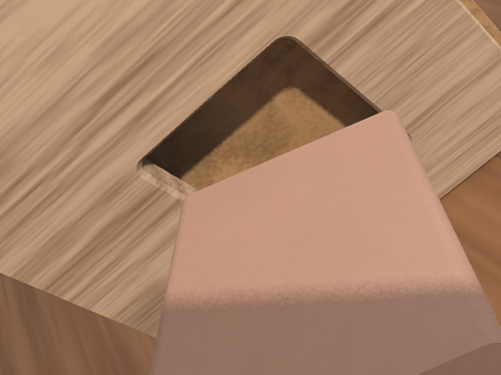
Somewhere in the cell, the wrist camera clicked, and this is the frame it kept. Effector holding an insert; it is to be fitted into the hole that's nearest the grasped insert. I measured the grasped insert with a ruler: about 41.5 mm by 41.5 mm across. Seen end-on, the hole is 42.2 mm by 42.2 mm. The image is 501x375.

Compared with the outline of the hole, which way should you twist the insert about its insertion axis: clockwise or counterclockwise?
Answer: Twist it counterclockwise.
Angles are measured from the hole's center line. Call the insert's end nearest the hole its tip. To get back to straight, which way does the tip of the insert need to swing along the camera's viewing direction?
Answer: Toward the camera
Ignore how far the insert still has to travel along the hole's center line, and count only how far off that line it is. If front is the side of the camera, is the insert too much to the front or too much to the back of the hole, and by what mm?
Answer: Too much to the back, 1.1 mm.
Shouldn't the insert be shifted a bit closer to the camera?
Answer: Yes
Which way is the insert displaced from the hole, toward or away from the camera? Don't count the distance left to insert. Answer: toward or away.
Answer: away
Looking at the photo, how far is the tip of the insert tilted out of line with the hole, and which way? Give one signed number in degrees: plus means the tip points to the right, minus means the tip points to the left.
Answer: 4°
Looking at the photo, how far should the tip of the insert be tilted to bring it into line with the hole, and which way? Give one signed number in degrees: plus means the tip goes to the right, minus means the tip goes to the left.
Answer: -4°
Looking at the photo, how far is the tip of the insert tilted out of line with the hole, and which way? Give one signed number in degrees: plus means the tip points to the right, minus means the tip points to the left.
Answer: 4°
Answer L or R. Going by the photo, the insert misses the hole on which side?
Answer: R
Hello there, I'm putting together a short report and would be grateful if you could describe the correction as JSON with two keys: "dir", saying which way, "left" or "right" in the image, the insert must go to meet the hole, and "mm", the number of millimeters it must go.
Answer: {"dir": "left", "mm": 5.0}
